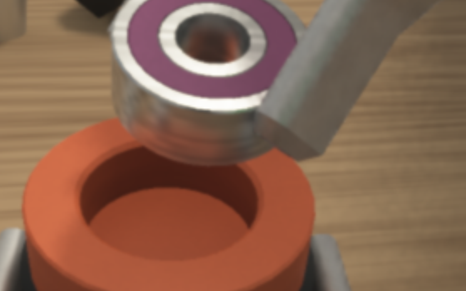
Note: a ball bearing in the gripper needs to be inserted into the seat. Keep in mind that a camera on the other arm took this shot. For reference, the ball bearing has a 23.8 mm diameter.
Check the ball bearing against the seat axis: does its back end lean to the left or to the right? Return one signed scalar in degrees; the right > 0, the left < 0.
3
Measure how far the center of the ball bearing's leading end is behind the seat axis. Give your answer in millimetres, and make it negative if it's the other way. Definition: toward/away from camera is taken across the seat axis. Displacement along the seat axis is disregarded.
4.0
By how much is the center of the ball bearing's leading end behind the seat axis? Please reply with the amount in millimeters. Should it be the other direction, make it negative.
4.0
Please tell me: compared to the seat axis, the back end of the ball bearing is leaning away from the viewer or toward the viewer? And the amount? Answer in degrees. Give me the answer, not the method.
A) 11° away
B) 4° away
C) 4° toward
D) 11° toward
D
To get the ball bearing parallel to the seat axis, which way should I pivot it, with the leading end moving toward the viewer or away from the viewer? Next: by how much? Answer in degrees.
Toward, 11°
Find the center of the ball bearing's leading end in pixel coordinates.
(205, 93)
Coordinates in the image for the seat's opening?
(169, 193)
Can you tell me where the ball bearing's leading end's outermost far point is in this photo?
(207, 31)
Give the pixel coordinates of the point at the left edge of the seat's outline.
(79, 190)
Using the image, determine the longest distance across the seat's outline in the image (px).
179 px
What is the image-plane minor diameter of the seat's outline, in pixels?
116 px
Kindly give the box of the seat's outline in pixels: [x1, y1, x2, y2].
[79, 139, 258, 256]
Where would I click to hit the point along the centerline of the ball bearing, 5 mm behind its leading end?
(209, 64)
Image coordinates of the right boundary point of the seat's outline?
(258, 196)
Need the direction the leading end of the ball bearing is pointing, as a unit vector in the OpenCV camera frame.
[-0.08, 0.59, 0.81]
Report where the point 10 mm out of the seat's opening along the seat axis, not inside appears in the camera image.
(170, 132)
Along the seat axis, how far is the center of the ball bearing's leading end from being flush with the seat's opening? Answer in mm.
13.3 mm
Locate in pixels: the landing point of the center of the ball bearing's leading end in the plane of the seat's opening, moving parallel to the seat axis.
(200, 175)
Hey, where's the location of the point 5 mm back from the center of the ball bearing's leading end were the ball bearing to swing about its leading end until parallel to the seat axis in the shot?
(207, 59)
